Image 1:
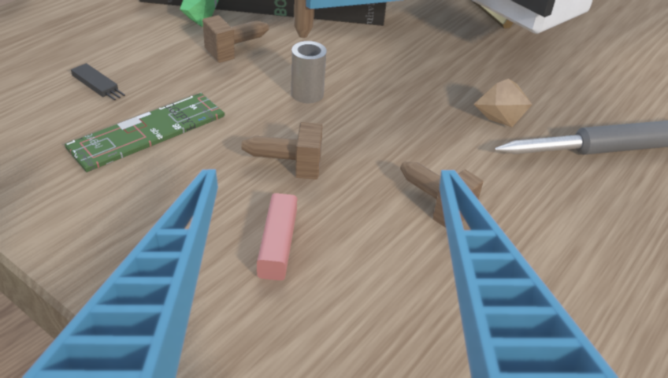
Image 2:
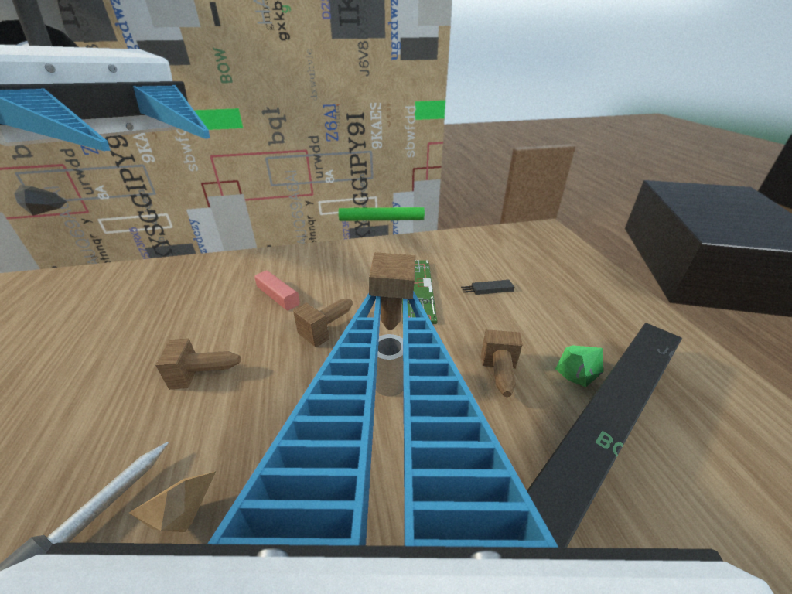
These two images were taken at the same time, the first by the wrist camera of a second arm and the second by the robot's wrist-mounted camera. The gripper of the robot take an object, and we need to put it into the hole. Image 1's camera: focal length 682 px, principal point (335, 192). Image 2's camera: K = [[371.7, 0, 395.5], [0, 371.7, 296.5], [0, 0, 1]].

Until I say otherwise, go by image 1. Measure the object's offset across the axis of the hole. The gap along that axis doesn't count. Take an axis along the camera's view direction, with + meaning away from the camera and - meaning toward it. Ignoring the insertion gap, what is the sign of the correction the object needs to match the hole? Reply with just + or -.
+
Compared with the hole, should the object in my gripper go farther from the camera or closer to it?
It should go farther from the camera.
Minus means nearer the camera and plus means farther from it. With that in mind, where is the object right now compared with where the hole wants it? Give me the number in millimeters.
-1.8 mm
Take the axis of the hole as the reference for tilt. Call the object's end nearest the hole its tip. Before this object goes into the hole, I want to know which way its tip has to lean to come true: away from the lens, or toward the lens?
Away from the lens
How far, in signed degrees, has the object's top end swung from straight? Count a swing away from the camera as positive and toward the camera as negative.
+4°
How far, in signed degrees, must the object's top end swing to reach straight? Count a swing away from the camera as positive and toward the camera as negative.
-4°
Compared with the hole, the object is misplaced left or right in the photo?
Left
